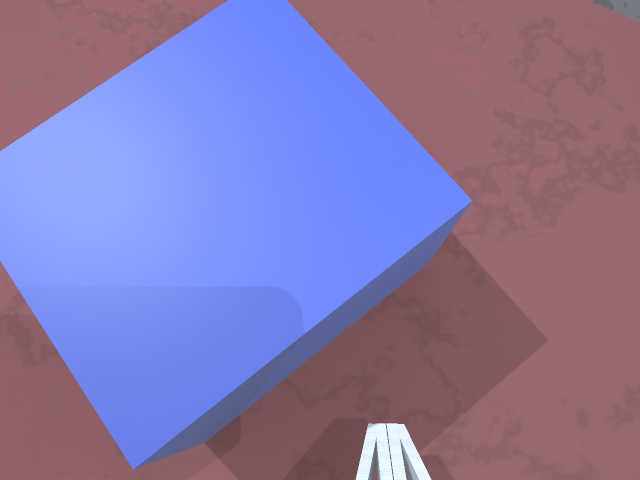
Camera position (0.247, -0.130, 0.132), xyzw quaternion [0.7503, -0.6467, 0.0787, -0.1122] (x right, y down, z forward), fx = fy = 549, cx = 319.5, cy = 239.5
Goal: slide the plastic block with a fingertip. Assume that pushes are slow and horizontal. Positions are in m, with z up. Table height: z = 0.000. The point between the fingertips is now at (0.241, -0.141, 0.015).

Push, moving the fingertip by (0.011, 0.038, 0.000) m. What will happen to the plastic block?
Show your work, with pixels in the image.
The push goes from (385, 435) to (209, 352).
In the image, it goes mostly left.
The center of mass is at (231, 230). Projected to the push's height, it's at (238, 240).
The push's line passes below the center of mass.
Pushing left, below the center of mass, turns it clockwise.
Answer: It slides, and turns clockwise by about 20° (seen from above).

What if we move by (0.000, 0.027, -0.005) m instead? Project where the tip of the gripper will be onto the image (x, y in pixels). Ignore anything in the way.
(254, 412)
